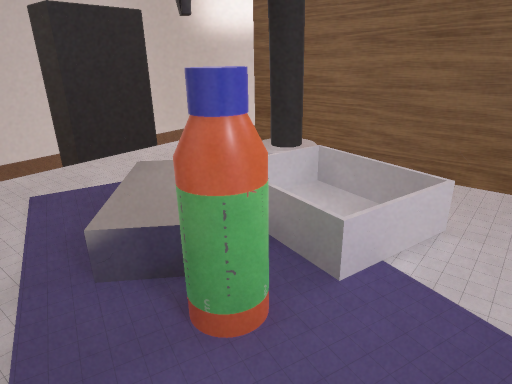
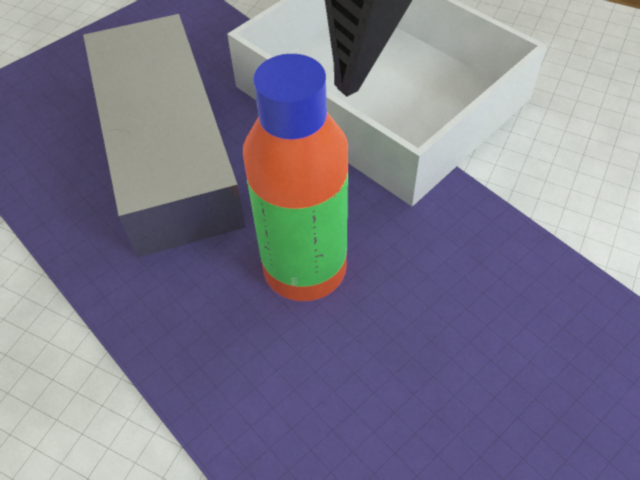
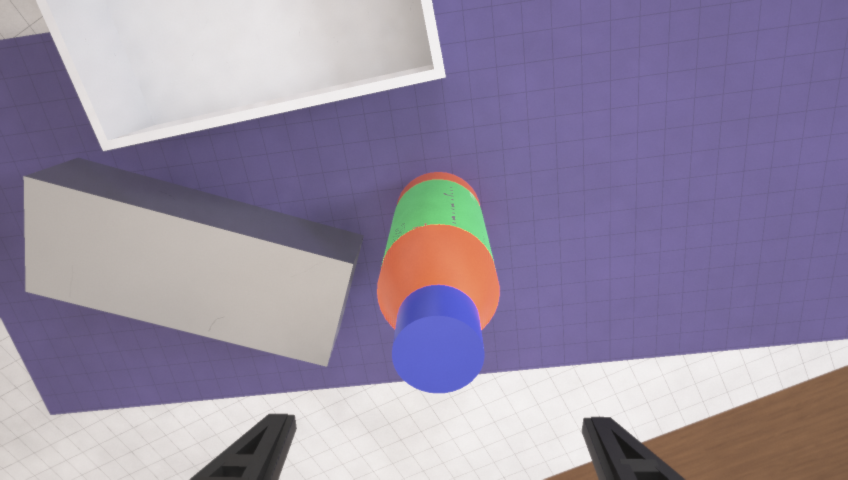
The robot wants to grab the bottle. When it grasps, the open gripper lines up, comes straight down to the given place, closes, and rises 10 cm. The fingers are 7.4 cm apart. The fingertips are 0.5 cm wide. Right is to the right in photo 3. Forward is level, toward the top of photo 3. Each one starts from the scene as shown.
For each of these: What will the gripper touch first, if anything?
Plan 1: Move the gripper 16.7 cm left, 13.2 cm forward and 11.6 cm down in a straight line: Nothing
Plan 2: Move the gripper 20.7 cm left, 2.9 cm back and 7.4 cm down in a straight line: Nothing
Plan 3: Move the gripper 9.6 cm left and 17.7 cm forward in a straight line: Nothing
